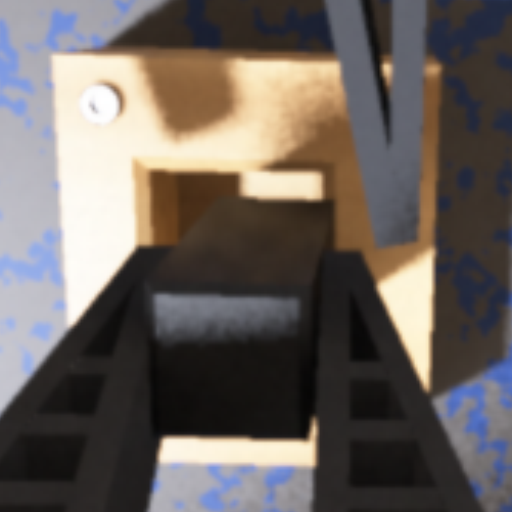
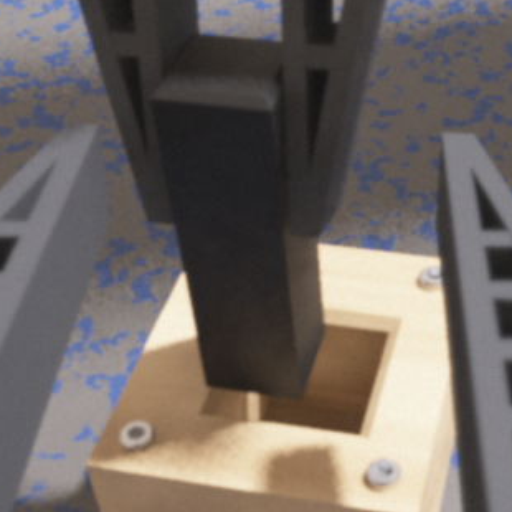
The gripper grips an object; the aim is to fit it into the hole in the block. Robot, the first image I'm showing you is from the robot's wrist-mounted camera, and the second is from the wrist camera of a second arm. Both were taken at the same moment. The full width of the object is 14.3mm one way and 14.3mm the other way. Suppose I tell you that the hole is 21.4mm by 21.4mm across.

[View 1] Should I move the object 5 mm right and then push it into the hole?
Not yet. That move goes the wrong way. Move the object 5 mm left. Then slide it straight in.
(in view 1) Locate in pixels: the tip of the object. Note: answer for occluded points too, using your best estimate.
[278, 254]
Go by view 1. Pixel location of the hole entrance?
[235, 260]
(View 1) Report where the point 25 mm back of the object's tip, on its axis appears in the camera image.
[258, 299]
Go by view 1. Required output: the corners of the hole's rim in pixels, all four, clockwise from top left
[146, 170], [321, 175], [320, 345], [152, 340]
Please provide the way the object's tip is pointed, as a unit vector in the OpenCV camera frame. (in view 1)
[0.00, -0.35, 0.94]
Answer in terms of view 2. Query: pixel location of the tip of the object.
[267, 363]
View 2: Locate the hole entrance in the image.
[305, 363]
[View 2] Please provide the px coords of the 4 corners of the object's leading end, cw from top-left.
[240, 329], [318, 339], [297, 399], [215, 387]
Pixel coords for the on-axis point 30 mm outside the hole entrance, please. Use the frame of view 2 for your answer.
[289, 203]
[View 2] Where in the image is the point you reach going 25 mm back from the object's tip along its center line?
[250, 232]
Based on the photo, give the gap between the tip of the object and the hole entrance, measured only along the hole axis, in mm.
0
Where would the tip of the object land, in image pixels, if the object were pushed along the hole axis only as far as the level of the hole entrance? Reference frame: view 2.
[267, 363]
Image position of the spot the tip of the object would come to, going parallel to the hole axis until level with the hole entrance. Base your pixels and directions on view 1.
[278, 253]
